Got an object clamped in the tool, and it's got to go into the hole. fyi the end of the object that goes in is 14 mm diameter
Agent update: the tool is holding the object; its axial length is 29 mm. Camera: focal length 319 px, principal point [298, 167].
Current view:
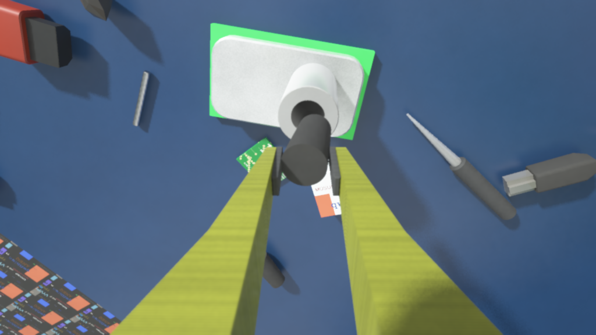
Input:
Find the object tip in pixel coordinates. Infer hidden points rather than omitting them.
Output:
[314, 129]

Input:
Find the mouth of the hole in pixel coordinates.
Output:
[307, 116]

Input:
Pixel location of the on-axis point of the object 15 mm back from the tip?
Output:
[309, 146]

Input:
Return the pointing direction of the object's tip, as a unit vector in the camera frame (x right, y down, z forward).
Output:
[0.16, -0.48, 0.86]

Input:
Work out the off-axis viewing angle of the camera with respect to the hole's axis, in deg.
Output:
20

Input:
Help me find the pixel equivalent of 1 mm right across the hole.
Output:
2.3

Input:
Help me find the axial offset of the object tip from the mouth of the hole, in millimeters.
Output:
14.1

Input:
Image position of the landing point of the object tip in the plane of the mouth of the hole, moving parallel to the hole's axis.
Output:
[316, 117]

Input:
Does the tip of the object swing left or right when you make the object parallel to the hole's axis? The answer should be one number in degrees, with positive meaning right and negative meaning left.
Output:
-4

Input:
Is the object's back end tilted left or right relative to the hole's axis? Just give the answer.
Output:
Left

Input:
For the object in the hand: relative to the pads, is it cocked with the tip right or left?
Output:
Right

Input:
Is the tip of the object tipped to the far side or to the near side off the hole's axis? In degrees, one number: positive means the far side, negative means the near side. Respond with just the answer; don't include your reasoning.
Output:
-1

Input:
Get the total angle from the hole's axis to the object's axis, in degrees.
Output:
4
